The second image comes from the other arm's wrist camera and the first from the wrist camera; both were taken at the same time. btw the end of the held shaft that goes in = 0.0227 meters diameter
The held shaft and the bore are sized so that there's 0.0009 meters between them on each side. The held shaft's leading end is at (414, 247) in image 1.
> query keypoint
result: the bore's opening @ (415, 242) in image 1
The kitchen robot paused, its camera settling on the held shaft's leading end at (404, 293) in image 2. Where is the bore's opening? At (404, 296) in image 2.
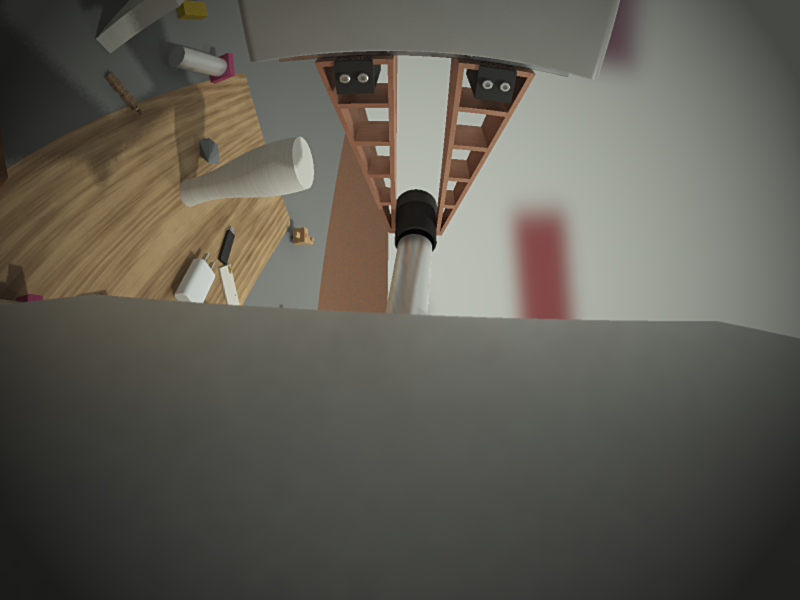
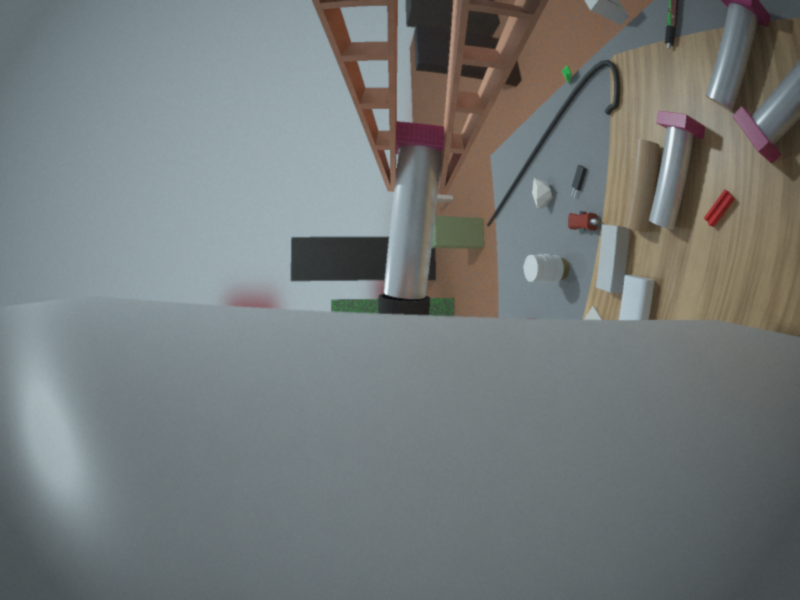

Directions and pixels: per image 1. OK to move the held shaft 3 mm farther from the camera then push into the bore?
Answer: Not yet. That move goes the wrong way. Swing the held shaft's rear end 4 degrees right, pivoting on its tip. Shift the held shaft 3 mm closer to the camera. Then slide it straight in.
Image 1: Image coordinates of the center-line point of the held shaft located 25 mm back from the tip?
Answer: (411, 274)
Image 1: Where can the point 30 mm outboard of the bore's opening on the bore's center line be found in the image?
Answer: (414, 277)
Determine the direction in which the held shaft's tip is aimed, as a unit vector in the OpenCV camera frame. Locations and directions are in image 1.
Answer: [0.12, -0.76, 0.64]
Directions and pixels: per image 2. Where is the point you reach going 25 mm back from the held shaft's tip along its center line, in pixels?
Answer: (409, 247)
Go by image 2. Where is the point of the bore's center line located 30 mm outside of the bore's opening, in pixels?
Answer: (406, 240)
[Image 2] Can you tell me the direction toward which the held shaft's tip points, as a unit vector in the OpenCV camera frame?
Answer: [-0.10, 0.97, 0.20]
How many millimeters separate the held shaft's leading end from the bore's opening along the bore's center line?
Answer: 1 mm
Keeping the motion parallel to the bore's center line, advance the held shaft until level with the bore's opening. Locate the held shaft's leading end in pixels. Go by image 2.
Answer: (404, 295)
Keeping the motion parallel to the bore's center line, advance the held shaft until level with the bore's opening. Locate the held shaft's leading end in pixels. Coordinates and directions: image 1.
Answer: (414, 246)
